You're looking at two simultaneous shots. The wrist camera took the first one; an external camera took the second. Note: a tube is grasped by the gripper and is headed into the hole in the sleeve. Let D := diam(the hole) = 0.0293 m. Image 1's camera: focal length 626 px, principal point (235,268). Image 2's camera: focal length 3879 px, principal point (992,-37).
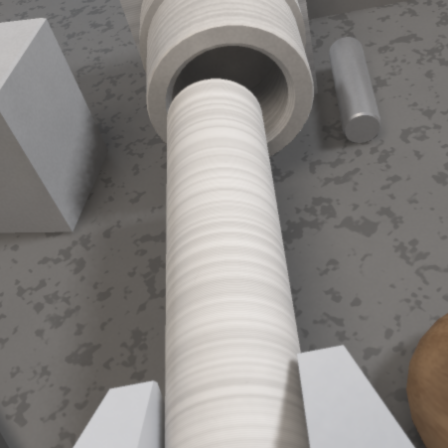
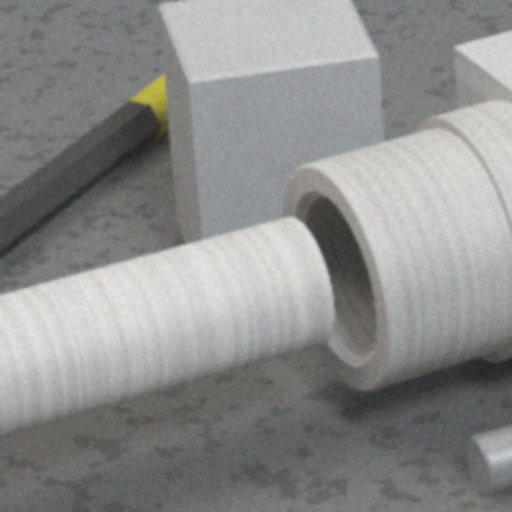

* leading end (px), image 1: (214,121)
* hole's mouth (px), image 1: (230,103)
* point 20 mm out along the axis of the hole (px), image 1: (237,154)
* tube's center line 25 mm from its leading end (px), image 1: (220,188)
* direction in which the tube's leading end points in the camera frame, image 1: [-0.07, -0.75, 0.66]
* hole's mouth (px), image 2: (334,278)
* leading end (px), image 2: (305,281)
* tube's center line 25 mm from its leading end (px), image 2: (173,318)
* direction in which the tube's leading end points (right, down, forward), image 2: [0.83, -0.22, 0.52]
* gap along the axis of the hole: 3.5 mm
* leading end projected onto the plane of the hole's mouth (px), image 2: (323,276)
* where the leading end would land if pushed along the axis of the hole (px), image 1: (214,112)
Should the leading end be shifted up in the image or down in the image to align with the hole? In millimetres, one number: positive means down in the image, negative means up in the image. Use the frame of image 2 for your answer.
1.1
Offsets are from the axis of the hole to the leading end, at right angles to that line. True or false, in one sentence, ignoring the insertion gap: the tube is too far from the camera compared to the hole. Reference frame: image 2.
True, it is too far from the camera.
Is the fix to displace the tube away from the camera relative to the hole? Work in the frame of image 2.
No
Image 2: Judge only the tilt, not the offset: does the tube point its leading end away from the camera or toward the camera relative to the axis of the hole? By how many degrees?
1° toward
